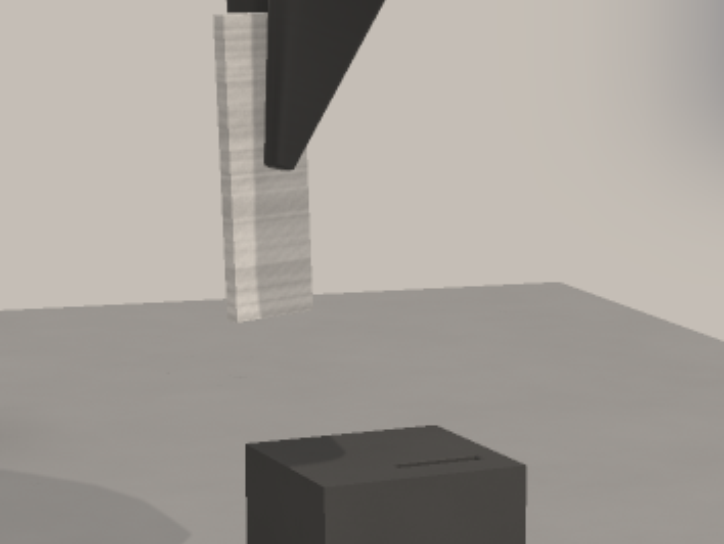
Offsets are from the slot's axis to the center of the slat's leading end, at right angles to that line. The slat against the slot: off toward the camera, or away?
toward the camera
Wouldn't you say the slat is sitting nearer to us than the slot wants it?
Yes
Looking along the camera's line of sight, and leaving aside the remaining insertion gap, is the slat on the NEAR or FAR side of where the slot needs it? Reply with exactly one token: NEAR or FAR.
NEAR
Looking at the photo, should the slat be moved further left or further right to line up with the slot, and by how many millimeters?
Further right, 39 mm
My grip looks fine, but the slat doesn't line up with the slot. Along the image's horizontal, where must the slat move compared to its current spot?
To the right of it.
